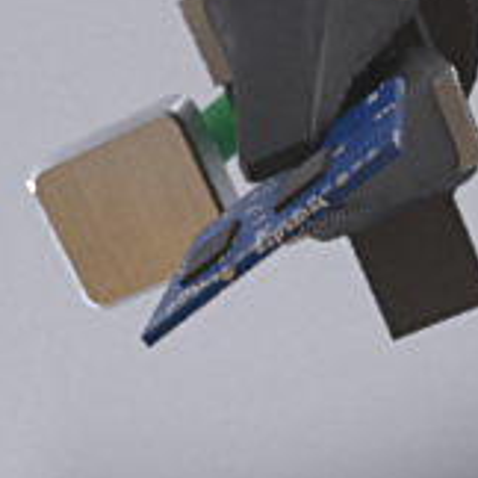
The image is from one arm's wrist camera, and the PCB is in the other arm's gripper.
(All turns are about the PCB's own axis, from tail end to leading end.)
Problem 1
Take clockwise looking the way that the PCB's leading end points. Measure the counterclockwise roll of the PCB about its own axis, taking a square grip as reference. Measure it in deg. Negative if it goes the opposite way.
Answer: -14.4

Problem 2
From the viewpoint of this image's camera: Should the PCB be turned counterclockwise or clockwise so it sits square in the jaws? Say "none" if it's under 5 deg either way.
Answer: clockwise

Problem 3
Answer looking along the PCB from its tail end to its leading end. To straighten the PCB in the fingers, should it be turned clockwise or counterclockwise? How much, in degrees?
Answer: counterclockwise, 14.4 deg
